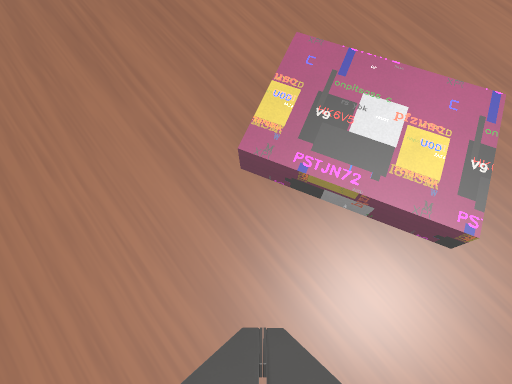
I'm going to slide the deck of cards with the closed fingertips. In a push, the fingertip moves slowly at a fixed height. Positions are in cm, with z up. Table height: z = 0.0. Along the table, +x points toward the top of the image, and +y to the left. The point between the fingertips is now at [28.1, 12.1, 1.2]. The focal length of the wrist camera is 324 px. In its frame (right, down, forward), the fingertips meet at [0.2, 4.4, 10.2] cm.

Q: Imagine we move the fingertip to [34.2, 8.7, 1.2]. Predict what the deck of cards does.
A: It slides along with almost no turn.

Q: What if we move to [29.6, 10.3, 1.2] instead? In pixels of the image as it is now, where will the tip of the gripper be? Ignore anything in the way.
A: [317, 283]

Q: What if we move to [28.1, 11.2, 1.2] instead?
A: [291, 333]

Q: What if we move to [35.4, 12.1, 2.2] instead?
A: [261, 119]
